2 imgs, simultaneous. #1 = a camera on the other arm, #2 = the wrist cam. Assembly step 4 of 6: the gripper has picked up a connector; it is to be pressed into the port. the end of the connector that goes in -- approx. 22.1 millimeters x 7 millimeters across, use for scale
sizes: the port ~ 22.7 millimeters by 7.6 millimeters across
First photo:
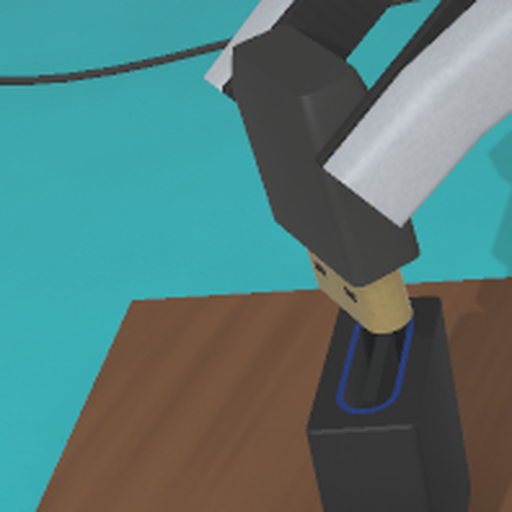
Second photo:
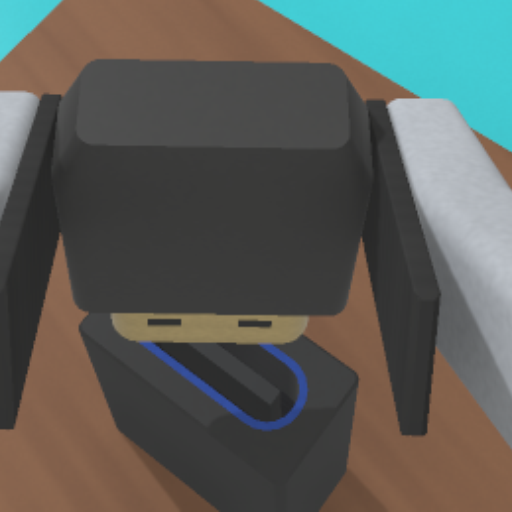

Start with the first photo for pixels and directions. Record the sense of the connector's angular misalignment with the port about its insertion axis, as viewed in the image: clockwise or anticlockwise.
anticlockwise

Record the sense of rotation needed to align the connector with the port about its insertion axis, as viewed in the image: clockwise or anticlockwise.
clockwise

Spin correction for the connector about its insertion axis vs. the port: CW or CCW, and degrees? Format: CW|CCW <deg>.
CW 37.5

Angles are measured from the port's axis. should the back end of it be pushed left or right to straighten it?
right

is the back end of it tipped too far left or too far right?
left

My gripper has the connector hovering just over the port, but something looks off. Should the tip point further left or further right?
Further left.

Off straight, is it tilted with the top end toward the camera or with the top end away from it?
Top away

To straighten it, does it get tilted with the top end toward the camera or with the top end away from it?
Top toward

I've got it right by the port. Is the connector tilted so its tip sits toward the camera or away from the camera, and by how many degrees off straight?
Tip toward the camera, 1.6°
